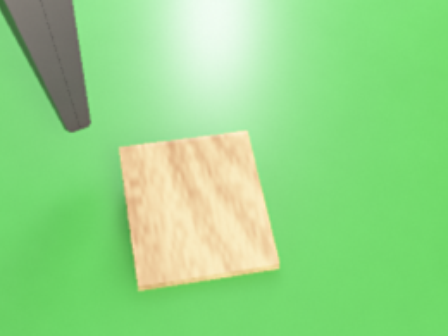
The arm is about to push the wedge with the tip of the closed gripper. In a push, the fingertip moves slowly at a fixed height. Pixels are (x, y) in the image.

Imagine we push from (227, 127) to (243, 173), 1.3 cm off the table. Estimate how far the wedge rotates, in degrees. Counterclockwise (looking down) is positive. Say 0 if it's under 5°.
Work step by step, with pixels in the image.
In the image, it goes mostly down.
The center of mass is at (193, 199). Projected to the push's height, it's at (193, 190).
The push's line passes right of the center of mass.
Pushing down, right of the center of mass, turns it clockwise.
Answer: -22
